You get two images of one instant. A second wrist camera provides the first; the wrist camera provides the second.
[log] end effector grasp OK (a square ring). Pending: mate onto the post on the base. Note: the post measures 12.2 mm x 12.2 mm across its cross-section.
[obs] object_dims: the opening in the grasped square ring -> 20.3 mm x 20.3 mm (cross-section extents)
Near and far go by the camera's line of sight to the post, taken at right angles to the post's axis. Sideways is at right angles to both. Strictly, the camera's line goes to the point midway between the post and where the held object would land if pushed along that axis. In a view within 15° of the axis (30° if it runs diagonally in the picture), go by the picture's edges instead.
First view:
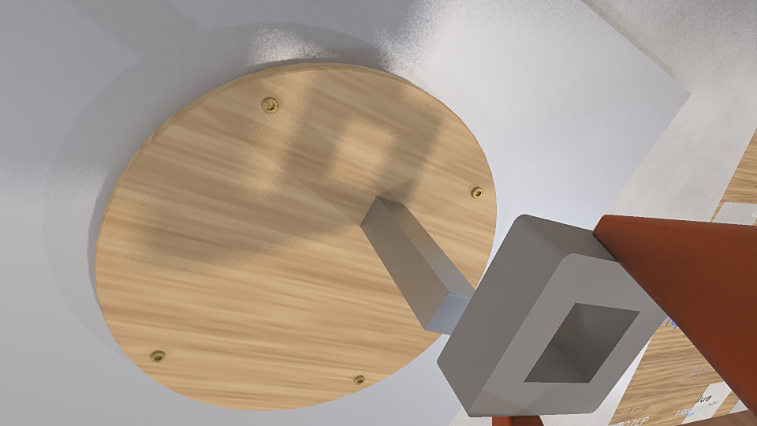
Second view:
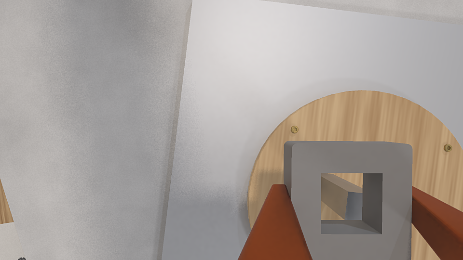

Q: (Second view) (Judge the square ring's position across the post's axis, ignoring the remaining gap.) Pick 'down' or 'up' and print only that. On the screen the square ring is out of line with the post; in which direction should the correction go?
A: down
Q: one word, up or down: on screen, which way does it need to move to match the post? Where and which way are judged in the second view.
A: down
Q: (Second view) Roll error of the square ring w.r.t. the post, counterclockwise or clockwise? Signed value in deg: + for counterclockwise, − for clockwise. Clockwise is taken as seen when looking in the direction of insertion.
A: 6.6
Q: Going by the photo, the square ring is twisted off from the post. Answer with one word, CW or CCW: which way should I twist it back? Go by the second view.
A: CW
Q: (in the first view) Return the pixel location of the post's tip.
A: [454, 315]
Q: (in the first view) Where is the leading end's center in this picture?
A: [539, 302]
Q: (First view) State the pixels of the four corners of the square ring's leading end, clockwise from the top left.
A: [517, 211], [641, 242], [555, 368], [433, 364]
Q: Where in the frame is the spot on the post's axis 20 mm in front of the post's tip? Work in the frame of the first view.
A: [498, 375]
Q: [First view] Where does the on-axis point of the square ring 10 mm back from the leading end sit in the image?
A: [568, 332]
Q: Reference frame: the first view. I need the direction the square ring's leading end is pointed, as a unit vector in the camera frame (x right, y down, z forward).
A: [-0.34, -0.48, 0.81]
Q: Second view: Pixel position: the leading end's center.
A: [335, 193]
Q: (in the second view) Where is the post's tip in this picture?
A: [360, 207]
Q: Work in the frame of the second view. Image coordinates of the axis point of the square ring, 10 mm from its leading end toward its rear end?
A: [346, 200]
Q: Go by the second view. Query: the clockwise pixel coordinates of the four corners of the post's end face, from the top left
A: [348, 191], [376, 194], [373, 223], [344, 219]
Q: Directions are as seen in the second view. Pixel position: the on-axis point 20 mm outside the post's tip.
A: [386, 223]
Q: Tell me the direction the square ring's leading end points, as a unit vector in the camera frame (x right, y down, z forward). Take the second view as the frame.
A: [0.00, -0.01, 1.00]
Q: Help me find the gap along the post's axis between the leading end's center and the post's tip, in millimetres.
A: 12.4
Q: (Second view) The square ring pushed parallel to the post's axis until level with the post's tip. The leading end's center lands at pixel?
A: [324, 186]
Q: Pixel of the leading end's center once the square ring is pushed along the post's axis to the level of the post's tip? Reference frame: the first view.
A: [508, 270]
